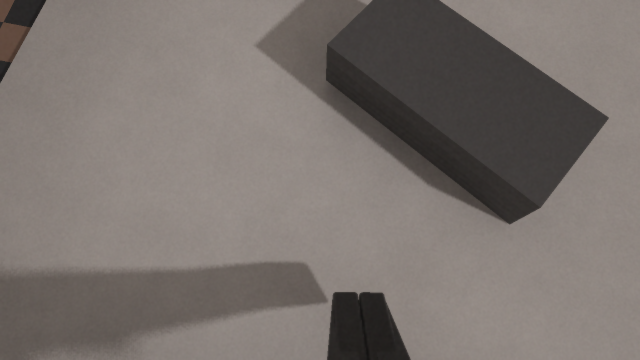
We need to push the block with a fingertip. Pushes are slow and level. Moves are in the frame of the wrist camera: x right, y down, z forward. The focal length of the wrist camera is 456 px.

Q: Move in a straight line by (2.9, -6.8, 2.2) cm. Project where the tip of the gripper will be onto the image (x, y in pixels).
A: (447, 63)

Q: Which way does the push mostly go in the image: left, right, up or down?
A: up

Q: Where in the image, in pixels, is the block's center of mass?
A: (454, 97)

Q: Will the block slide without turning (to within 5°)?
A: No.
